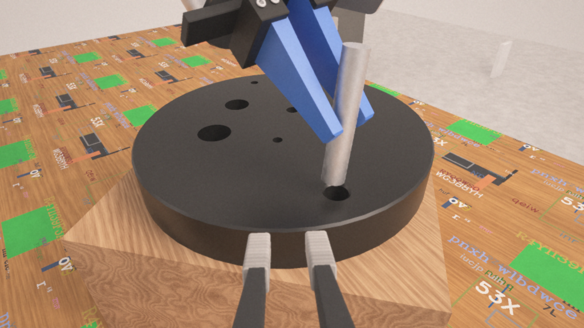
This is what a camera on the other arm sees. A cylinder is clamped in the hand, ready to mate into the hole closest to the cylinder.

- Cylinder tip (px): (332,179)
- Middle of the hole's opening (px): (336,191)
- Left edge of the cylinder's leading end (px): (321,177)
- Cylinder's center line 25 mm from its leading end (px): (339,142)
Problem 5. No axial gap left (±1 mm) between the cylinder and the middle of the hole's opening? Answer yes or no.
No
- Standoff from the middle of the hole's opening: 10.4 mm
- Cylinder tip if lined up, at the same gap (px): (337,178)
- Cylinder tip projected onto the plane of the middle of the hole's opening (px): (331,192)
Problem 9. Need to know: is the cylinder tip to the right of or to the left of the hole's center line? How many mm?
2.8 mm left
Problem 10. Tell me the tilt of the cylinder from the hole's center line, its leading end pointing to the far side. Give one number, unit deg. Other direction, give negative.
-6
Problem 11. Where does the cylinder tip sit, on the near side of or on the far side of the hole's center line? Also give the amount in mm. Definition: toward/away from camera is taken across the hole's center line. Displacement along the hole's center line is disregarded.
1.5 mm to the near side
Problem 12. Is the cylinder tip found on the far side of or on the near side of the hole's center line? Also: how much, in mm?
1.5 mm to the near side
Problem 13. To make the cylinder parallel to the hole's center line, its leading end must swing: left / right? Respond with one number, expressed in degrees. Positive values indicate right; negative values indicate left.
5
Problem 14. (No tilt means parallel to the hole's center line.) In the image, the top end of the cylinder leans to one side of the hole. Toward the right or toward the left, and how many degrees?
Toward the right, 5°
